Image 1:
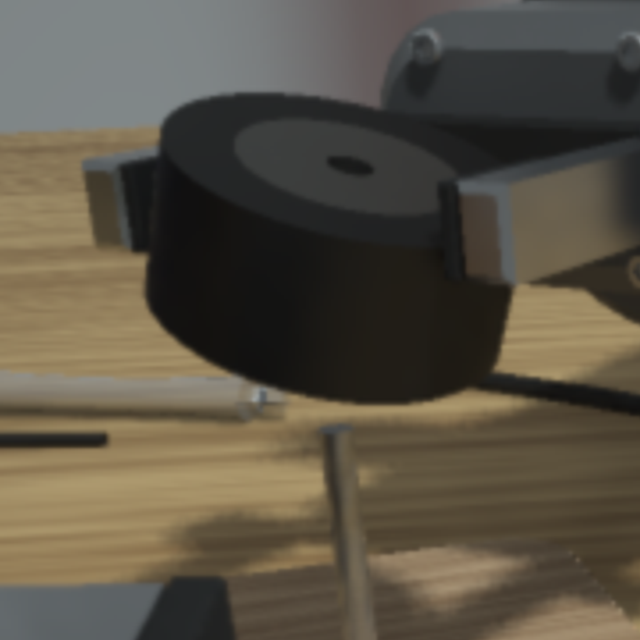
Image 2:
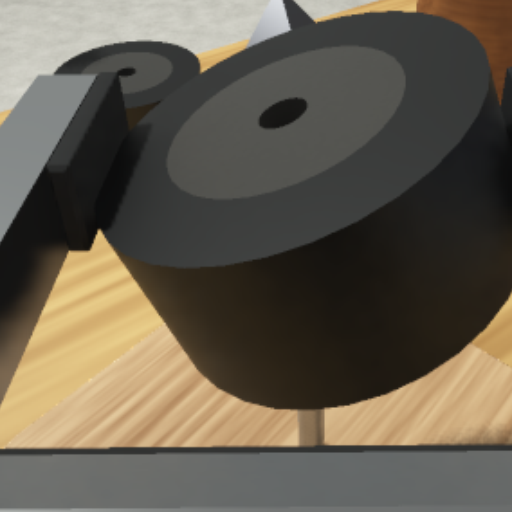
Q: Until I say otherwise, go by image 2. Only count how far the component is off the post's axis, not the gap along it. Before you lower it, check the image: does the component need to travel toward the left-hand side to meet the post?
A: Yes

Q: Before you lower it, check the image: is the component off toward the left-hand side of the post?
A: No

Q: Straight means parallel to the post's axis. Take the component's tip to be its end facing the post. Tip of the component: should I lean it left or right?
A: Left.

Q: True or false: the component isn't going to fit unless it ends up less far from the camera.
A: False

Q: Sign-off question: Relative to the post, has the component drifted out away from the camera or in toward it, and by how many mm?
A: In toward the camera, 5.5 mm

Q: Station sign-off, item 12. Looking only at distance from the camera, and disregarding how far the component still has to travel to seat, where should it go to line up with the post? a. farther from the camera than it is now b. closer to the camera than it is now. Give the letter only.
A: a
